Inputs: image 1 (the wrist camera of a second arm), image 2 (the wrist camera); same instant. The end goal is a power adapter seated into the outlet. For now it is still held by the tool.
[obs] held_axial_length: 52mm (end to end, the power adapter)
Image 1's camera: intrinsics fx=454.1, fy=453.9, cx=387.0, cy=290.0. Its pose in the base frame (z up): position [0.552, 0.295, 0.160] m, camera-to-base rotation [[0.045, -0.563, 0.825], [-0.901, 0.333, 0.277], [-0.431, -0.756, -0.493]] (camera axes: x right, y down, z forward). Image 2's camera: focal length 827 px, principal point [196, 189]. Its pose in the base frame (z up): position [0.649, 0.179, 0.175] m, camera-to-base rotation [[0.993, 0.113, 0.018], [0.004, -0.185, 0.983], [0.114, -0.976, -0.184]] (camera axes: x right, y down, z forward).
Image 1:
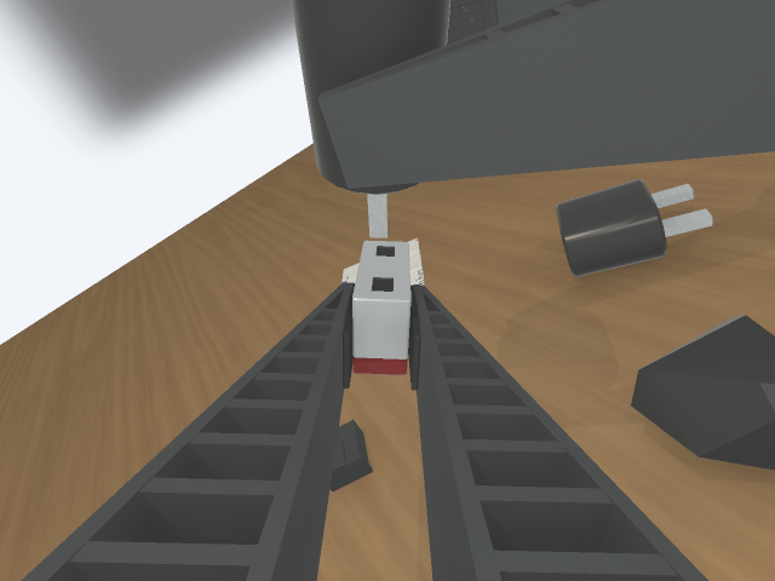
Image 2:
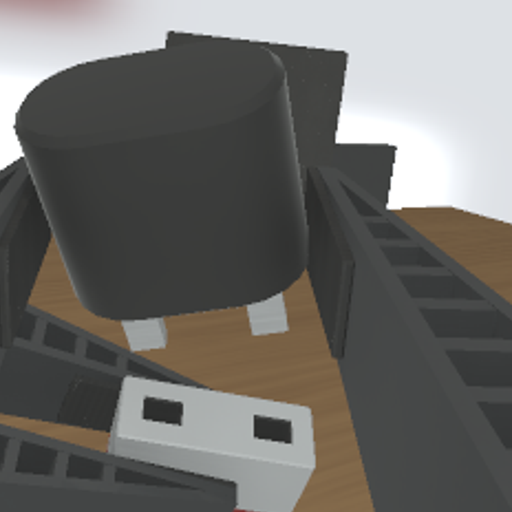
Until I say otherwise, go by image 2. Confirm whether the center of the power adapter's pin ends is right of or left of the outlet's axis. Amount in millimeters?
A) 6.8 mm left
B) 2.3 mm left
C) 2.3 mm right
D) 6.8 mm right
A
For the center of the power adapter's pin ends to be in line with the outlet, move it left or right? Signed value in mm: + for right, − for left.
6.8
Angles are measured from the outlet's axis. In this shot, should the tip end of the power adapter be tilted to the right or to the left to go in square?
It should be tilted to the left.
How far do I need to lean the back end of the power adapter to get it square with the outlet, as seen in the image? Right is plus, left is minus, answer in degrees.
22.6°
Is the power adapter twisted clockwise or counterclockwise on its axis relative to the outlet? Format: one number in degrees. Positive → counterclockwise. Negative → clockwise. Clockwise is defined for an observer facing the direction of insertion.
2.1
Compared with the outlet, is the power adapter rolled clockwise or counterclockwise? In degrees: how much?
2.1° counterclockwise
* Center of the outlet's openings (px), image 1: [384, 266]
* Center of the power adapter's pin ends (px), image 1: [379, 198]
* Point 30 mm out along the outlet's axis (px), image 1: [387, 157]
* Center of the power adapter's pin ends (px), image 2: [209, 335]
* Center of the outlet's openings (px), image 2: [218, 420]
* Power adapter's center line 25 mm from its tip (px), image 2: [182, 228]
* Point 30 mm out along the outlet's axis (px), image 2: [257, 315]
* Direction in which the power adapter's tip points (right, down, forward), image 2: [0.19, 0.80, 0.57]
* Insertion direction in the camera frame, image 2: [-0.21, 0.77, 0.60]
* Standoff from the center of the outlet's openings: 21.4 mm
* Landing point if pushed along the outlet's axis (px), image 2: [185, 407]
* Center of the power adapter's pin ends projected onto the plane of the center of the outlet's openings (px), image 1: [377, 276]
